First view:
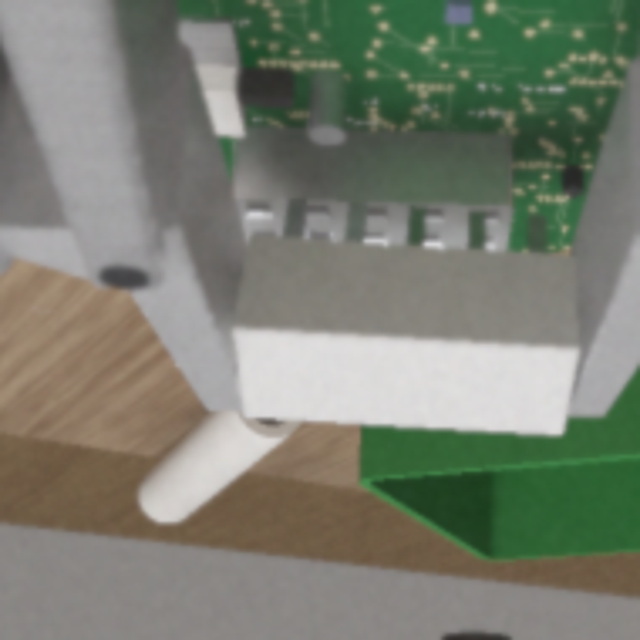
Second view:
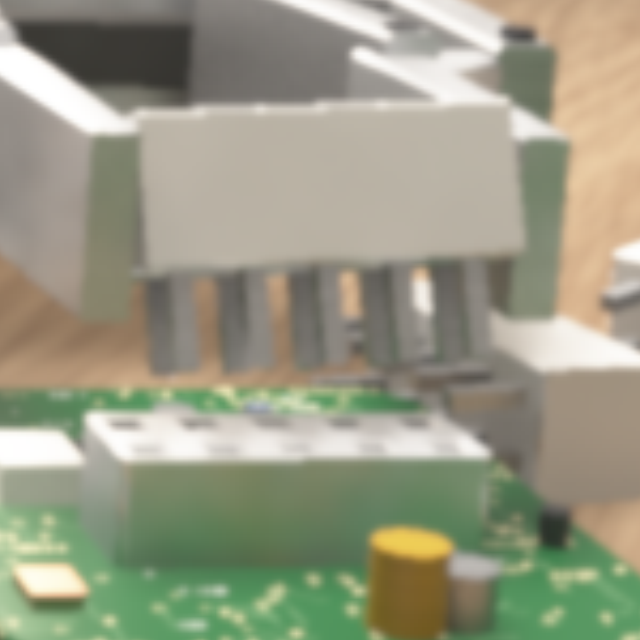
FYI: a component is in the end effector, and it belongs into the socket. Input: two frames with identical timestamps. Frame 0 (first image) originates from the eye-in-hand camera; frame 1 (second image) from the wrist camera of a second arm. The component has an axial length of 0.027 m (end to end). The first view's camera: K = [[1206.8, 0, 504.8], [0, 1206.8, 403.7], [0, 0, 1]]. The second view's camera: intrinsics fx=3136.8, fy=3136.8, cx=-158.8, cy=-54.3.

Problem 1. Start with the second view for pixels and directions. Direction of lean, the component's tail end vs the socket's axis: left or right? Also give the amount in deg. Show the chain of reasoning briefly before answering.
Leading end at [320, 367]
20 mm back along its center line: [304, 177]
If it were straight, that would be at [335, 180]
The difference has a component of 31.2 px left
At about 9.63 px/mm, that's 31.2 / 9.63 = 3.2 mm
Its tail end leans asin(3.2 / 20) = 9° that way, so its leading end points right
Answer: left, 9°
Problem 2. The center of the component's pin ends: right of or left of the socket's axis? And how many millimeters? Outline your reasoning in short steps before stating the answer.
Leading end at [320, 367], socket at [286, 435]
Gap along the axis ≈ 4.9 mm
Pushed straight in, it lands at [317, 412]
Its miss has a component of 29.4 px right
Scale that way ≈ 9.76 px/mm
Offset = 29.4 / 9.76 = 3.0 mm
Answer: right, 3.0 mm
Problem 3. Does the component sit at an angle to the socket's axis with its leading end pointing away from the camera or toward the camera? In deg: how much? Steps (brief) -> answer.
If it were straight, the component would be seen about 75° from end-on
It's seen about 93° from end-on
Its tail end leans 93 - 75 = 18° away from the camera, so its leading end points toward the camera
Answer: toward, 18°
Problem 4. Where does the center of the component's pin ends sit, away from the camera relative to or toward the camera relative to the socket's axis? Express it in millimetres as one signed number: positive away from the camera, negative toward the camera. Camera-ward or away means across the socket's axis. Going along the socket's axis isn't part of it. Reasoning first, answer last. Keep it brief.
The second view: leading end at [320, 367], socket at [286, 435]
The first view: leading end at [417, 234], socket at [374, 226]
Let g be the gap along the axis, d the offset away from the second view's camera, and s the offset to the right in the second view
s ≈ 3.0 mm
In the second view it looks 7.4 mm out along the axis: 0.96 g + 0.28 d = 7.4
In the first view it looks 0.8 mm out along the axis: 0.89 g - 0.42 d + 0.14 s = 0.8
Solving: g = 4.9 mm, d = 9.5 mm
Answer: 9.5
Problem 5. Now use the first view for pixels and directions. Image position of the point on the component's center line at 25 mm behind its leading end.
[406, 376]
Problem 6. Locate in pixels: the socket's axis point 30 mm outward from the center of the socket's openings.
[369, 426]
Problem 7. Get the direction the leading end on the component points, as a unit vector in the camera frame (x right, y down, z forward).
[0.01, -0.79, 0.62]
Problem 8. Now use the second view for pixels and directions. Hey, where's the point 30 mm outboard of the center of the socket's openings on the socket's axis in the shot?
[307, 147]
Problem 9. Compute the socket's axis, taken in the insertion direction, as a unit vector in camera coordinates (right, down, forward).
[-0.05, 0.99, 0.14]
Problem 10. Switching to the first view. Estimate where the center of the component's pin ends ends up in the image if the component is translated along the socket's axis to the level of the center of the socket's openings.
[417, 202]
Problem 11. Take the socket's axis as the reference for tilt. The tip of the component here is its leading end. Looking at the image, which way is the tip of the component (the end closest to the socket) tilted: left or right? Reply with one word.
right
